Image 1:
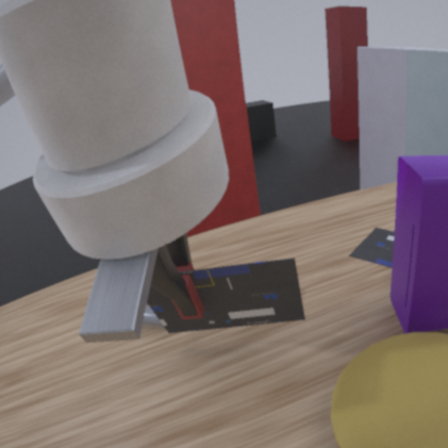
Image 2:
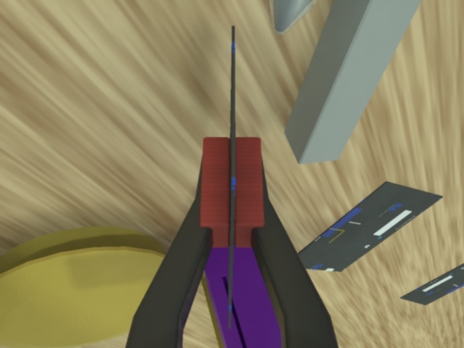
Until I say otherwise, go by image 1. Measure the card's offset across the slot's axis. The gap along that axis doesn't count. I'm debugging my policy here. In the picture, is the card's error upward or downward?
Downward

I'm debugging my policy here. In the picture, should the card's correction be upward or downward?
Upward

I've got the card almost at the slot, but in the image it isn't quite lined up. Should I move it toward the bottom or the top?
top

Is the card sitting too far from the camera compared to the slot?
Yes

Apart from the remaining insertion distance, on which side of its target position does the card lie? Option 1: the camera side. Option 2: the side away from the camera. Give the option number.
2

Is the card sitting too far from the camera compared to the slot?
Yes

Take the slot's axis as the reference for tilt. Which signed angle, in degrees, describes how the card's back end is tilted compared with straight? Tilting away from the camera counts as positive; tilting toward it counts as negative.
+4°

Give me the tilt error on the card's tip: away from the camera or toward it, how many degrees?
Toward the camera, 4°
